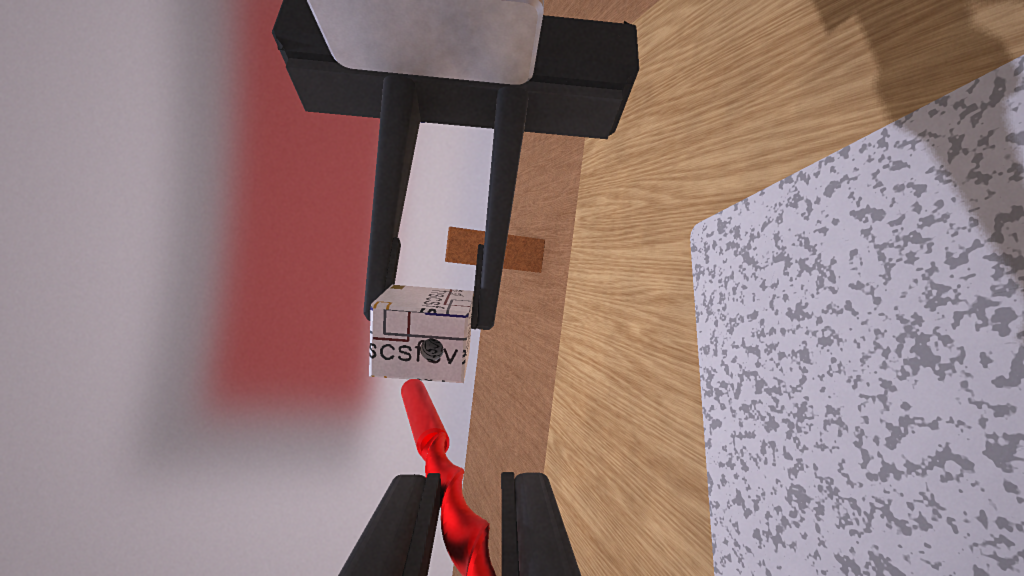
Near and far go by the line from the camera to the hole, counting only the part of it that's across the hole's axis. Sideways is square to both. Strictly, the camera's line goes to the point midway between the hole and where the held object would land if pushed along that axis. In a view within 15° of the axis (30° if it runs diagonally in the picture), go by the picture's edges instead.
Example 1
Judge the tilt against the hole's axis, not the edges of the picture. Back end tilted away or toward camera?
toward
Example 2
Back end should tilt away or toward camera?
away
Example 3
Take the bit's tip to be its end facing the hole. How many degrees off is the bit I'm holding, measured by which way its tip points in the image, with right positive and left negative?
-12°
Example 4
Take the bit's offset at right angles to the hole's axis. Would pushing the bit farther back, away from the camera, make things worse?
Yes
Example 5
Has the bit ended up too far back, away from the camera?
Yes
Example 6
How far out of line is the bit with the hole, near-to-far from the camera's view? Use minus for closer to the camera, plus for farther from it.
+8.8 mm
